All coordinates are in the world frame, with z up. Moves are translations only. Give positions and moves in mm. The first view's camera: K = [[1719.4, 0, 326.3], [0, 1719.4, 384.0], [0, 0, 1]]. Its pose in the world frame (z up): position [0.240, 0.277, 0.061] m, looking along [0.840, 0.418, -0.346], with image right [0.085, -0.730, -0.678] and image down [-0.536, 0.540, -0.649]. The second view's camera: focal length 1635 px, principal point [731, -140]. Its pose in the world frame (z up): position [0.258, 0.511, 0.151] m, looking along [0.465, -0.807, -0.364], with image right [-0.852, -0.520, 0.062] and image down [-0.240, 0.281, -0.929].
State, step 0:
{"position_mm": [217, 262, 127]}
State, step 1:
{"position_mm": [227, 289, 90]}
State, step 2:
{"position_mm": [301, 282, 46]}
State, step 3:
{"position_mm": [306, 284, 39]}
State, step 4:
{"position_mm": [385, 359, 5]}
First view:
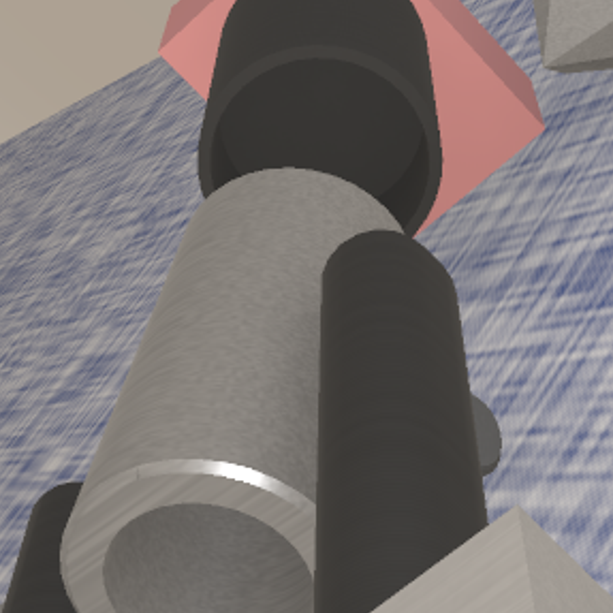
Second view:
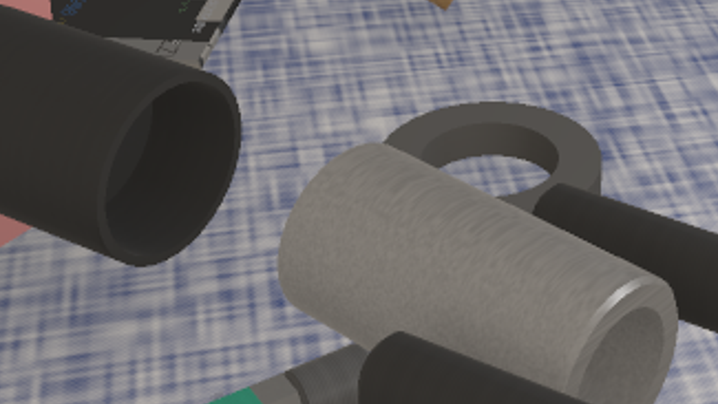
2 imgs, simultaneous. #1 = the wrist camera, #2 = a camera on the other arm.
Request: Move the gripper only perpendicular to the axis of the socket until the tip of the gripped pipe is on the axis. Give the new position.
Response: [385, 358, 3]

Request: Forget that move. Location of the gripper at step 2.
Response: [301, 282, 46]

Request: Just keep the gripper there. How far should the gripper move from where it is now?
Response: [0, 0, 0]
